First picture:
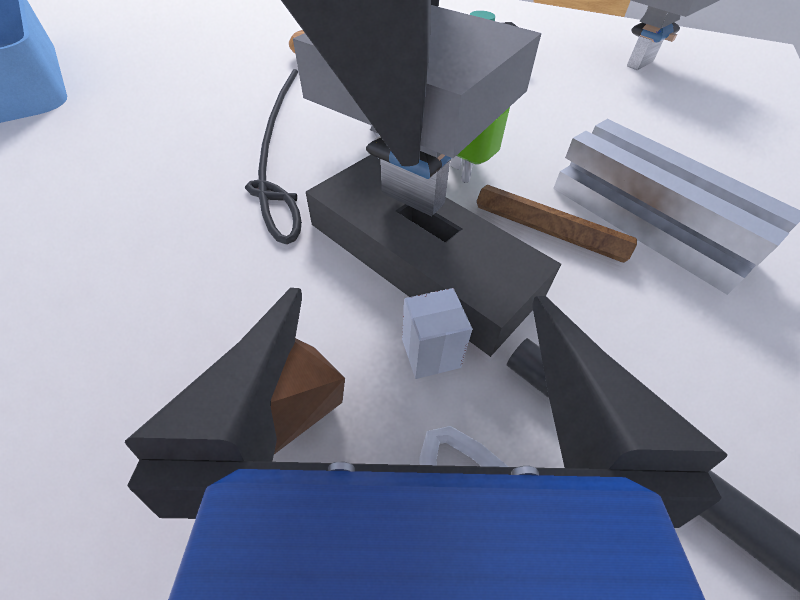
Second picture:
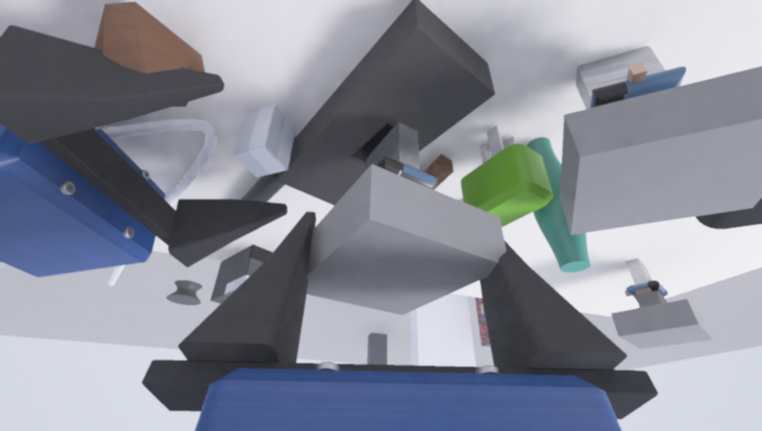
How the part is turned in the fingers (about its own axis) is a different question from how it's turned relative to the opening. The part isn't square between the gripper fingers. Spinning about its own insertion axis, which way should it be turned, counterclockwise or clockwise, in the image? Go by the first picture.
counterclockwise
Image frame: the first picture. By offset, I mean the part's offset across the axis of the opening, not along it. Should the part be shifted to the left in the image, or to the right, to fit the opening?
It should be shifted to the right.
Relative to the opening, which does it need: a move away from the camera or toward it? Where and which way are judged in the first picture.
toward
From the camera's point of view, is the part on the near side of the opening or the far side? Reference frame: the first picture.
The far side.
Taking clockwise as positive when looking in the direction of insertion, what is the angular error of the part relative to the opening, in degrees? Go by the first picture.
-7°
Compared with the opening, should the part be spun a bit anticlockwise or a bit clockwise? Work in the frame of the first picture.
clockwise
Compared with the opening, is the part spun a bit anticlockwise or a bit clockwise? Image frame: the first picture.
anticlockwise
